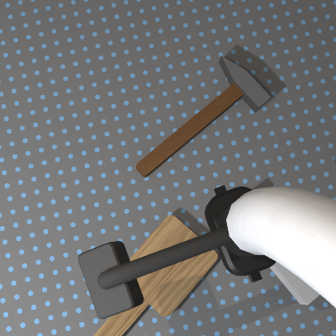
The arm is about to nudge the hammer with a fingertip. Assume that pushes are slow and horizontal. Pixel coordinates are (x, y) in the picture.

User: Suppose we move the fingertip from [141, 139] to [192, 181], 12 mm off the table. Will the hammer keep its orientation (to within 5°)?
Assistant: No

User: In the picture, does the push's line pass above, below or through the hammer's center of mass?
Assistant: Below it

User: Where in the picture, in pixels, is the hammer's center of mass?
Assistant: [239, 91]

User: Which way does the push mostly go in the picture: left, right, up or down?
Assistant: right
